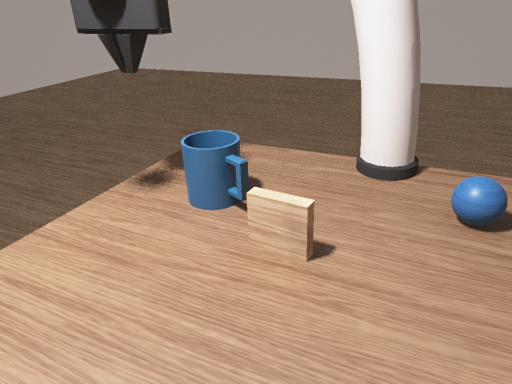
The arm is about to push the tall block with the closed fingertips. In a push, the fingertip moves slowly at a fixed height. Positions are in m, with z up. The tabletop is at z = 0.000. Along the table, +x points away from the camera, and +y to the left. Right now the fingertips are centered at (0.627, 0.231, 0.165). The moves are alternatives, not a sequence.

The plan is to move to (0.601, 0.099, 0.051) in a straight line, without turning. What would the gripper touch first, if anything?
The mug

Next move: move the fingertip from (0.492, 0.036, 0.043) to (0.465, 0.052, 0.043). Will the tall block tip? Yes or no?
Yes

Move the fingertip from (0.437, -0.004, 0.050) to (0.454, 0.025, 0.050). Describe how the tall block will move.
It slides along with almost no turn.

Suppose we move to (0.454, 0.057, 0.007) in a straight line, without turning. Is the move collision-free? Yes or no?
No

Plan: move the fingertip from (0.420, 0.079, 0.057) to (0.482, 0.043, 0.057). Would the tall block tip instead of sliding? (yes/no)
yes

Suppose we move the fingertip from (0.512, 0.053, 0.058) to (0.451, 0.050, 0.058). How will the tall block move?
It starts to tip over.

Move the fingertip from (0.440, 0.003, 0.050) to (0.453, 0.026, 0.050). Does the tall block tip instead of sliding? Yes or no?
No
